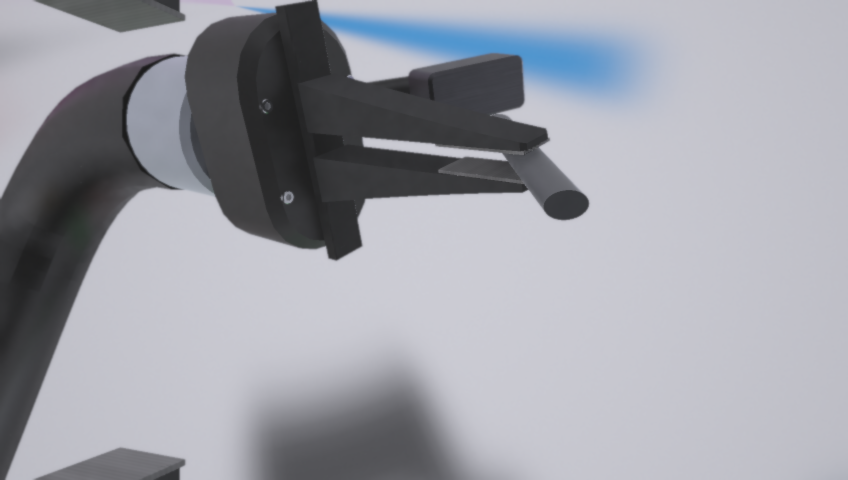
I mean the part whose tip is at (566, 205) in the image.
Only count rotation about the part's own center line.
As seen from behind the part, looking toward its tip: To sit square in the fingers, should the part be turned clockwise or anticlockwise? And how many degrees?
clockwise, 6°

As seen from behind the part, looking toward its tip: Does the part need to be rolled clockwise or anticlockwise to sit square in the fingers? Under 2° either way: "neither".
clockwise

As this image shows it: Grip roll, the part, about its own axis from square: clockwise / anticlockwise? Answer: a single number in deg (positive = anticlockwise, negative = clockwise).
-6

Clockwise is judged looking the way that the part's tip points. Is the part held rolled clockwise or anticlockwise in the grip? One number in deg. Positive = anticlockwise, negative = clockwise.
6
